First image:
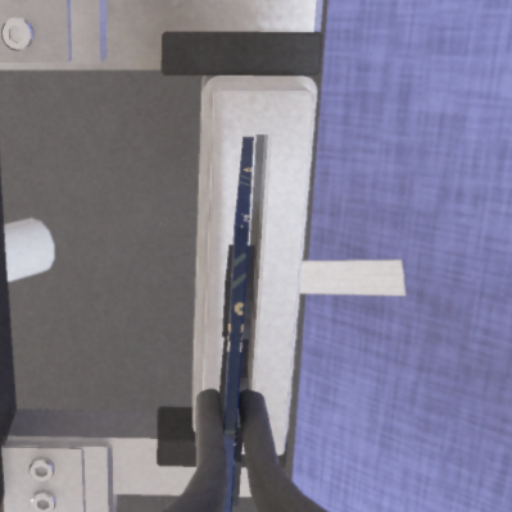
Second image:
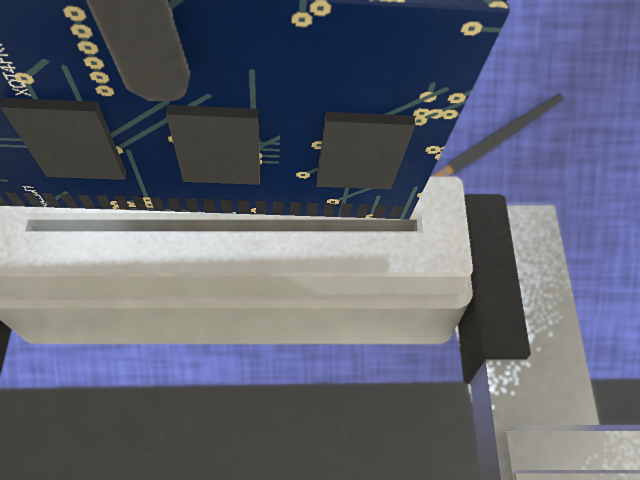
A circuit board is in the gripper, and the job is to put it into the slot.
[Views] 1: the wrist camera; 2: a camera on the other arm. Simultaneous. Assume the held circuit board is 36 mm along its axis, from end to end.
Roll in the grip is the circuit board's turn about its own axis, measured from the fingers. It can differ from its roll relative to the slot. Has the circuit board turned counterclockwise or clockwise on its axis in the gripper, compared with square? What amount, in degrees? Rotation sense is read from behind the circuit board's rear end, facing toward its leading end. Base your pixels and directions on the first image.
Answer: 0 degrees
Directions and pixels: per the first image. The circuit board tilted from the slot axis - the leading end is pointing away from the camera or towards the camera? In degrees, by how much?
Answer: 3 degrees towards
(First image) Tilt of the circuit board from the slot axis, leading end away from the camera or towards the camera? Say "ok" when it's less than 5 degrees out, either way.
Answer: ok
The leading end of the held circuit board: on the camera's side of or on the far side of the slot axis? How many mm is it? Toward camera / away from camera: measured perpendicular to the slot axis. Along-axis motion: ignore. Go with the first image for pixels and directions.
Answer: 2.8 mm to the camera's side
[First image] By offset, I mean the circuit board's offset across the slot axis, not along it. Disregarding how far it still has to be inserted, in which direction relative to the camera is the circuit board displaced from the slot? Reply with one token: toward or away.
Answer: toward
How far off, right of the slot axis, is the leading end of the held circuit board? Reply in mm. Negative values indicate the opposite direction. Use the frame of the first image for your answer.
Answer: -2.6
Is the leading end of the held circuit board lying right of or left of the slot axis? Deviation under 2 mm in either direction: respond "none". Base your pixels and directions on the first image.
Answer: left
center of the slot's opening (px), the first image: [252, 290]
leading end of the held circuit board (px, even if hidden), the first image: [238, 299]
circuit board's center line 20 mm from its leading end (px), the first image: [234, 364]
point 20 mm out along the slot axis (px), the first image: [264, 340]
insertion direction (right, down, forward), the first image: [0.06, -0.38, 0.92]
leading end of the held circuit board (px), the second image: [190, 206]
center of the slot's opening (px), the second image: [221, 223]
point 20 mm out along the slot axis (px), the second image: [196, 133]
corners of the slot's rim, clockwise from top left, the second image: [29, 217], [414, 217], [415, 229], [26, 229]
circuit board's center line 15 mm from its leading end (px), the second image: [174, 142]
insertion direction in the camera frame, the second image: [0.00, 0.46, 0.89]
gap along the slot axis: 9.7 mm
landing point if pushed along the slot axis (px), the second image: [203, 243]
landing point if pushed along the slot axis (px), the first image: [235, 278]
